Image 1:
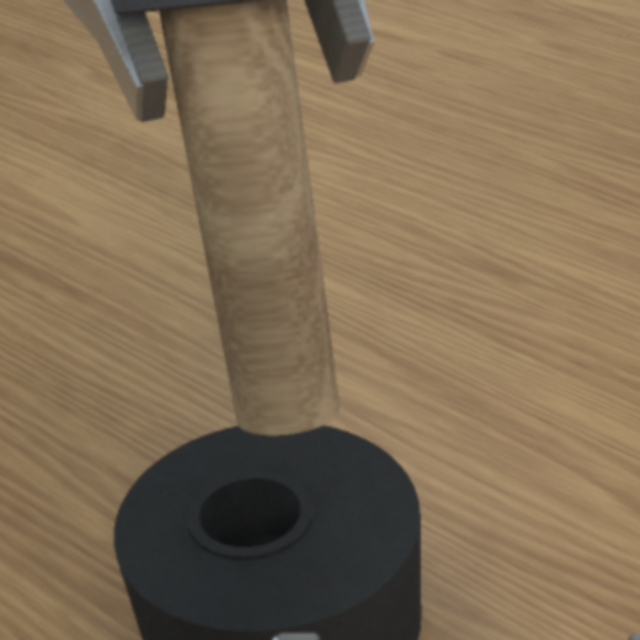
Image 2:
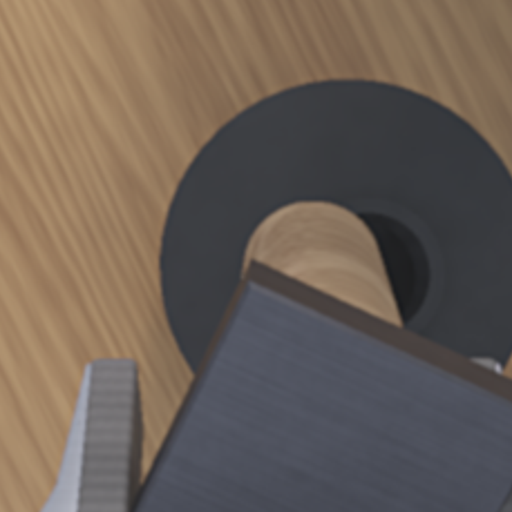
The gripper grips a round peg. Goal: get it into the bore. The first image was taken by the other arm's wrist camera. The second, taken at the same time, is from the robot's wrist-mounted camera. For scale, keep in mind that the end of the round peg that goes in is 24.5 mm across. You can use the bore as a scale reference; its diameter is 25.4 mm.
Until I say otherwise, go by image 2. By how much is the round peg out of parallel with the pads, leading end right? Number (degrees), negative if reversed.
3
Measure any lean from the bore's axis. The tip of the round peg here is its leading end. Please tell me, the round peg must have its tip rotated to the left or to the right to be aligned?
To the left.
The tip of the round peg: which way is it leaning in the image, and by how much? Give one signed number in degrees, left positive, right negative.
-3°
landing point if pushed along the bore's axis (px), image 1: (299, 497)
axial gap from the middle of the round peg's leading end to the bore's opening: 26.2 mm
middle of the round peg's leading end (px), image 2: (312, 268)
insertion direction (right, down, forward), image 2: [0.00, -0.02, 1.00]
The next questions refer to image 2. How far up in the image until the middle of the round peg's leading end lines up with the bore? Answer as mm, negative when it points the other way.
-0.4
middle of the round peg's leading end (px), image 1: (288, 414)
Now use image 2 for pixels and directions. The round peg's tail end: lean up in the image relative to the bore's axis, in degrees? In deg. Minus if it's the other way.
-16
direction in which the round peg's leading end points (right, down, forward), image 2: [0.05, -0.29, 0.95]
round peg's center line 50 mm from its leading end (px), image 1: (252, 190)
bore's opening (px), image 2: (367, 275)
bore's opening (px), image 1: (250, 511)
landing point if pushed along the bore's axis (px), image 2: (303, 273)
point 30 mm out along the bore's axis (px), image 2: (387, 270)
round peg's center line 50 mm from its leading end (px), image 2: (318, 356)
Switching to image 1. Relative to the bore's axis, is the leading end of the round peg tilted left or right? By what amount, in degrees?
right, 1°
